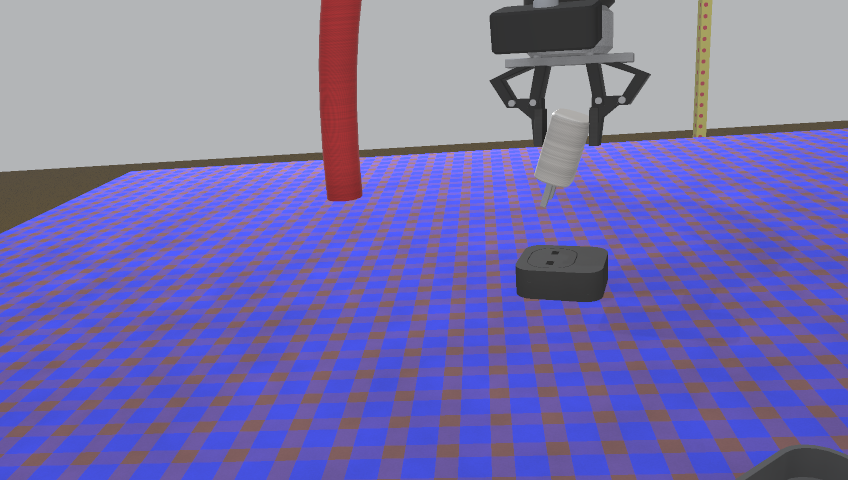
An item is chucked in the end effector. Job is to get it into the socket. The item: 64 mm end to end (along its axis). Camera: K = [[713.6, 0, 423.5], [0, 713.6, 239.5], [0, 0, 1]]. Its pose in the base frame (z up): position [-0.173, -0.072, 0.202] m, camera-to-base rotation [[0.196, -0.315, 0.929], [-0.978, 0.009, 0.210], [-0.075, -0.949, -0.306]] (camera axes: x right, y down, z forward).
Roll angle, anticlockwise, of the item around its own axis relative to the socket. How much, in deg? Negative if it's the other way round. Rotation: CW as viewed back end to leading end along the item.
-1

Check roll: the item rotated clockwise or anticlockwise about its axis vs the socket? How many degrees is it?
1° clockwise

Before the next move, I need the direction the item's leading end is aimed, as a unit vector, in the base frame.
[0.04, 0.30, -0.95]

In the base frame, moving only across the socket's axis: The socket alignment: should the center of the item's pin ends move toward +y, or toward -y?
-y

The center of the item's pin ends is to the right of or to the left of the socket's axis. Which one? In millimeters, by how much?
3 mm left

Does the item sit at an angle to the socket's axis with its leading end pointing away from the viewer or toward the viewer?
Away

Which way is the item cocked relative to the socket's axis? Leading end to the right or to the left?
Left

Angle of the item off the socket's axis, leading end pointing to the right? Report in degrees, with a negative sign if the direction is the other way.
-17

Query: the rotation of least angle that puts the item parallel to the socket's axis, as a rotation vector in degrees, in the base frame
[-17, 2, 0]

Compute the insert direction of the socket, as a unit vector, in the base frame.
[0.00, 0.00, -1.00]
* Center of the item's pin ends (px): (546, 202)
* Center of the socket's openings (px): (552, 257)
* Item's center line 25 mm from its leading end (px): (556, 169)
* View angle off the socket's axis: 70°
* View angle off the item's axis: 73°
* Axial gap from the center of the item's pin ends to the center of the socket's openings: 43 mm
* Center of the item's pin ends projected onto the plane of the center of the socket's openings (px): (547, 258)
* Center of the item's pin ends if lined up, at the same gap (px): (551, 201)
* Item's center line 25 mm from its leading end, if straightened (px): (545, 167)
